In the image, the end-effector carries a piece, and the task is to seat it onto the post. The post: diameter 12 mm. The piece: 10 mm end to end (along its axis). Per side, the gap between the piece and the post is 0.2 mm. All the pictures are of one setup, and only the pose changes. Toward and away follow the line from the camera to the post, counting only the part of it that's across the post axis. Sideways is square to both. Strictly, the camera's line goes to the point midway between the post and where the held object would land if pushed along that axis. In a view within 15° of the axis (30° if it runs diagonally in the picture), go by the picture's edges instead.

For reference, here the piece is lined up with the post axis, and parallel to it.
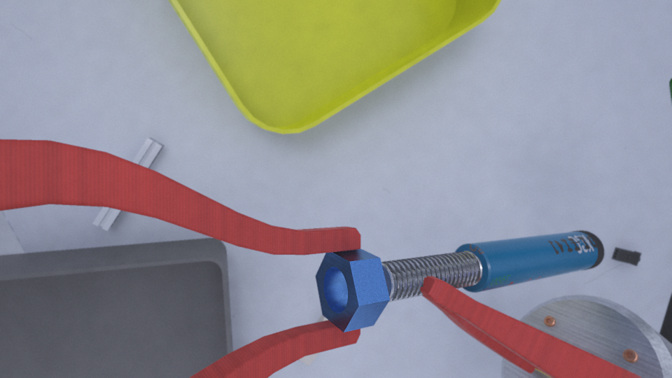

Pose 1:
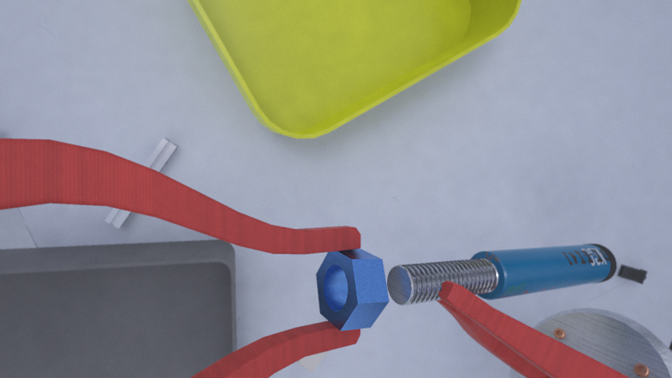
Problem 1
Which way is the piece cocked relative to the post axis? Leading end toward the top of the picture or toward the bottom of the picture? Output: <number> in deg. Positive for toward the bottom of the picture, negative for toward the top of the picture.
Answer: 3
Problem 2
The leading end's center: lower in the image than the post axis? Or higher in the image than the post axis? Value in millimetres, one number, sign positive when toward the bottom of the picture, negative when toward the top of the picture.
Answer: -0.7
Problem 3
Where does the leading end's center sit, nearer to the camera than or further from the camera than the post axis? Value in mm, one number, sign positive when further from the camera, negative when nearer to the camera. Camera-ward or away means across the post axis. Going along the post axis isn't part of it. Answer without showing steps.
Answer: 1.6
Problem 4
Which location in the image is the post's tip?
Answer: (398, 285)
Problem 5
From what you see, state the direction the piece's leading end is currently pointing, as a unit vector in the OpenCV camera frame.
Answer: [0.85, 0.09, 0.52]
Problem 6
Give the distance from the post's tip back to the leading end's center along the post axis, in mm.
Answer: 10.7 mm

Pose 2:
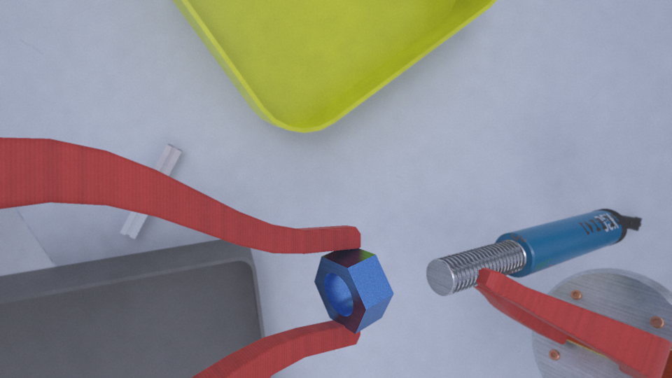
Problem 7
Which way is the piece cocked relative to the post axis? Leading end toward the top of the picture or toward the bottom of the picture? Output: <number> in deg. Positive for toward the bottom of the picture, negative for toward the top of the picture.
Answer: -10
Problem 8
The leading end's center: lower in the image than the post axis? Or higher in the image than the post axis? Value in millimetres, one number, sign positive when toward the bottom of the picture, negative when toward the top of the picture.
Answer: -5.2
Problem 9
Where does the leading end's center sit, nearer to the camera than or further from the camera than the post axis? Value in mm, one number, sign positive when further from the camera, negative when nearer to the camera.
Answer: 2.0
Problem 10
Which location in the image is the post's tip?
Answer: (439, 277)
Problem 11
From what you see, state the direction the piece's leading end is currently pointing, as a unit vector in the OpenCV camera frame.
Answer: [0.78, -0.25, 0.58]
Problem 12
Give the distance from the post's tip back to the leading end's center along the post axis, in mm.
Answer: 25.7 mm

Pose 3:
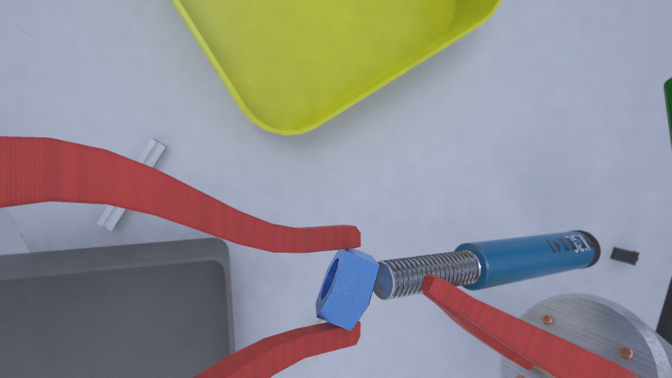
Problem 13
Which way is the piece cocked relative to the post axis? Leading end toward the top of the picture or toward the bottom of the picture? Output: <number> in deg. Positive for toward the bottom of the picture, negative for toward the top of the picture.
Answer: 30
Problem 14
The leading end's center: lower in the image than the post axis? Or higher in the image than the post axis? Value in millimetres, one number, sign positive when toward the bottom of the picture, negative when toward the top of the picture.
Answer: 2.4
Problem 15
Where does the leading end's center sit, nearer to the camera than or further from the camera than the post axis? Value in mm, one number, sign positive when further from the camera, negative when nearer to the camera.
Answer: -2.4
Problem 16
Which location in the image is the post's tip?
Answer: (380, 280)
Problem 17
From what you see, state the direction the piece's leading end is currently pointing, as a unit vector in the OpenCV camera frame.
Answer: [0.91, 0.40, 0.09]
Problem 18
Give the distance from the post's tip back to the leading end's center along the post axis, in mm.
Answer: 8.8 mm

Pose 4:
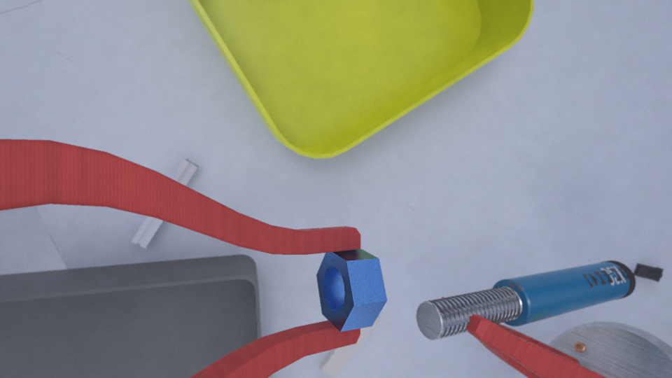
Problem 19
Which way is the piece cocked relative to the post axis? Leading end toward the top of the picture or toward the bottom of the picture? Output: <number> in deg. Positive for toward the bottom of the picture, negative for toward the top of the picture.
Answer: 2
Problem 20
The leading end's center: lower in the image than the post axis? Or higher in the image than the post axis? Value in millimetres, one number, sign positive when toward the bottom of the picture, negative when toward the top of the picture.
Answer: -13.1
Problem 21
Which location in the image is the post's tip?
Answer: (428, 320)
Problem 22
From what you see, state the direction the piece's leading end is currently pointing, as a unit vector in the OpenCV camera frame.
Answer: [0.88, 0.01, 0.47]
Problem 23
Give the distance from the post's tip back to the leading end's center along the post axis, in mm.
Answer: 22.7 mm

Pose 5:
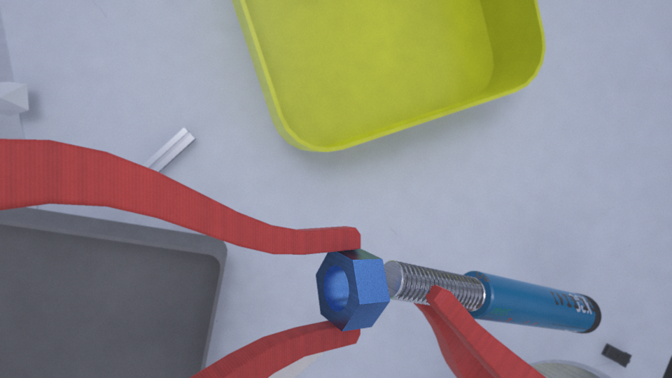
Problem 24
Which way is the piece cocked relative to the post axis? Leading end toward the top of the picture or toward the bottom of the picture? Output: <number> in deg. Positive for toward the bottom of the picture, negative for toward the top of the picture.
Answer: -10
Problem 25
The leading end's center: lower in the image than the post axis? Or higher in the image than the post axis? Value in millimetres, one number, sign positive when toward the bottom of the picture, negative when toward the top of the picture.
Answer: 3.0
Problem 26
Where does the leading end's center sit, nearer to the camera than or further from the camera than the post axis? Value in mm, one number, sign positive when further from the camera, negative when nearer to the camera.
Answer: -2.1
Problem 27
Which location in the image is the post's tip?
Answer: (389, 279)
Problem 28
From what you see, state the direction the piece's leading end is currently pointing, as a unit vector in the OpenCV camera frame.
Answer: [0.83, 0.07, 0.55]
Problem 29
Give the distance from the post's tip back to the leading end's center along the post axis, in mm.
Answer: 10.1 mm

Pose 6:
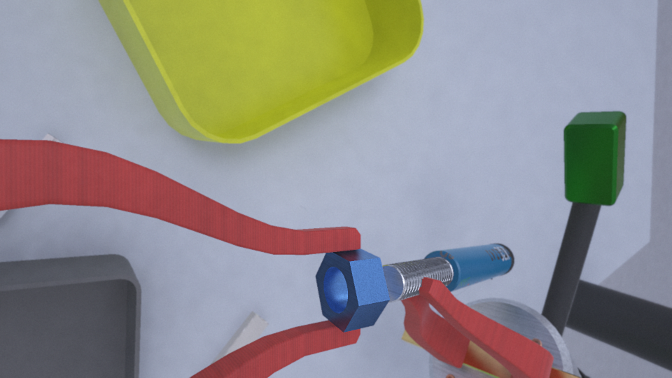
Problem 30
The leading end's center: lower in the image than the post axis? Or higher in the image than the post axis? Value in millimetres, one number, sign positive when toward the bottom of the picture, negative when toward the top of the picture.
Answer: -1.0
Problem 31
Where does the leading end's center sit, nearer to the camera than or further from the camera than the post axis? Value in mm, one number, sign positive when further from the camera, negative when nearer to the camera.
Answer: -1.5
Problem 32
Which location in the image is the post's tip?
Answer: (388, 283)
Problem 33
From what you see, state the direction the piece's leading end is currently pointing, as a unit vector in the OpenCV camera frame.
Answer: [0.85, 0.00, 0.53]
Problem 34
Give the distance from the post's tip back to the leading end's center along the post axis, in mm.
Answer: 14.2 mm
